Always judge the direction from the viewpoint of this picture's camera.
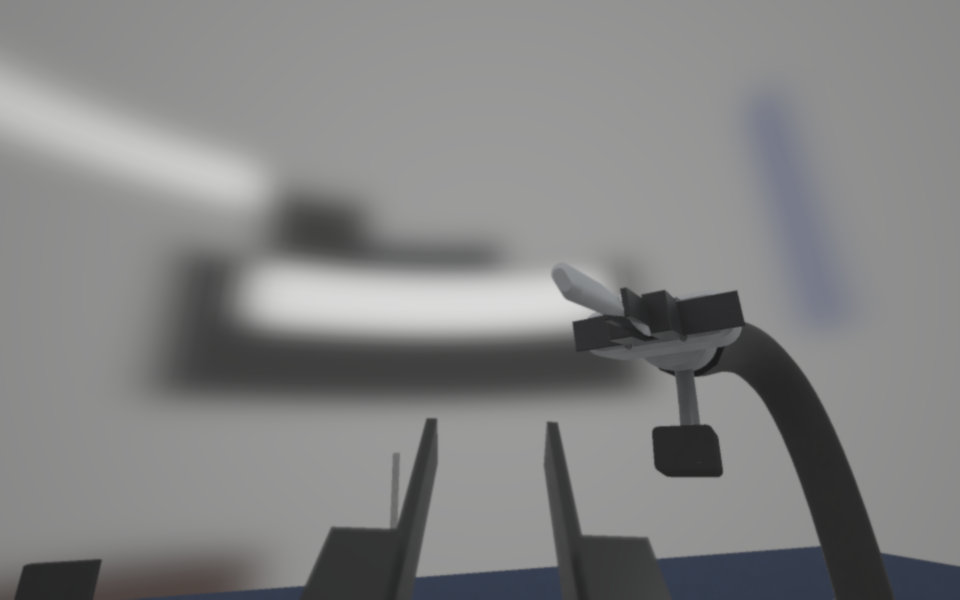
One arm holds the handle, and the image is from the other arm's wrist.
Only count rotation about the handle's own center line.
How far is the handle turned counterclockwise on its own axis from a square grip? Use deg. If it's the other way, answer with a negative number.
+23.2
